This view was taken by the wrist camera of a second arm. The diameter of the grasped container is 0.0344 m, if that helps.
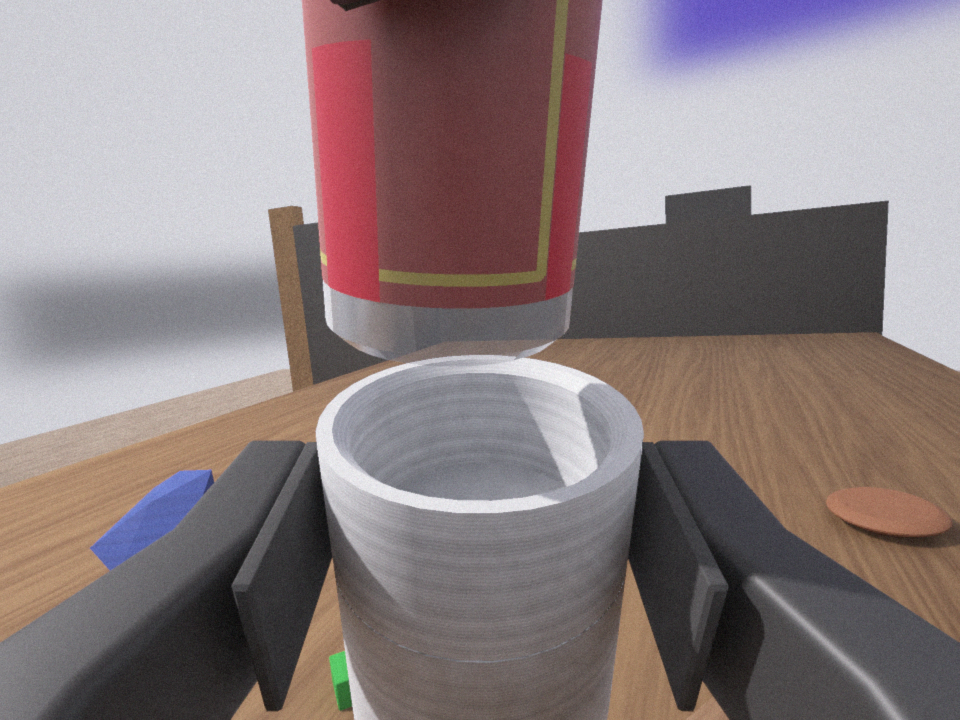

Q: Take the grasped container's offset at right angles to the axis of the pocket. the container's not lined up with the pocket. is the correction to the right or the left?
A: to the right

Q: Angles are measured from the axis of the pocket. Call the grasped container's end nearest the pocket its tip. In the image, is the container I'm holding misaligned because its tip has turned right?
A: No

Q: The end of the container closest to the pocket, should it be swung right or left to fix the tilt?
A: It should be swung right.
